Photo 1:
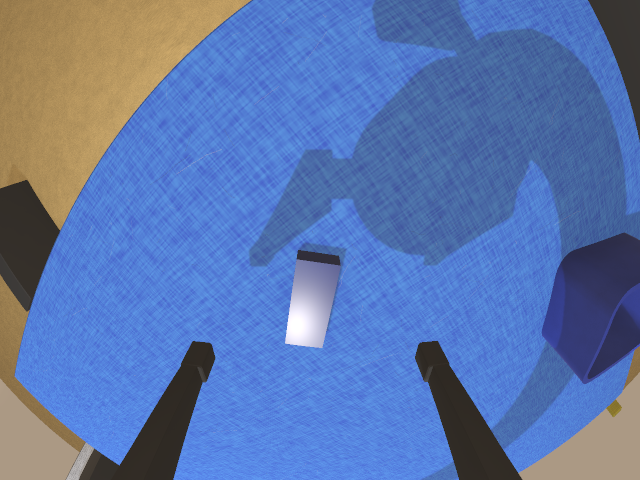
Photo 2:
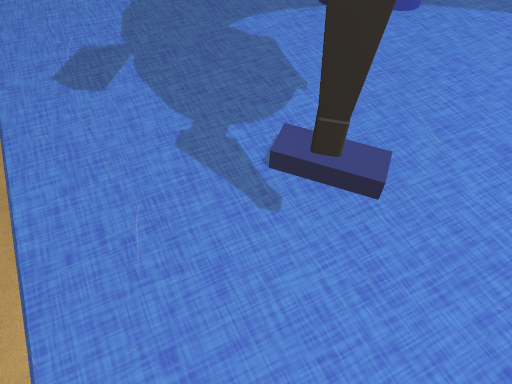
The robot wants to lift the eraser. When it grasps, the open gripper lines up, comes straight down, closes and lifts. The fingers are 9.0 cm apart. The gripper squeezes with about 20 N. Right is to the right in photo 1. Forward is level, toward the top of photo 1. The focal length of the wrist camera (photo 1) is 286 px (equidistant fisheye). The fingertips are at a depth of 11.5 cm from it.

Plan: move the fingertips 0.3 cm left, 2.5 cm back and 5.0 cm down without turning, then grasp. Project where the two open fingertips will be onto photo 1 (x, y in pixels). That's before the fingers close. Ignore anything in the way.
(239, 326) and (381, 327)

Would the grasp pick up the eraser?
Yes.
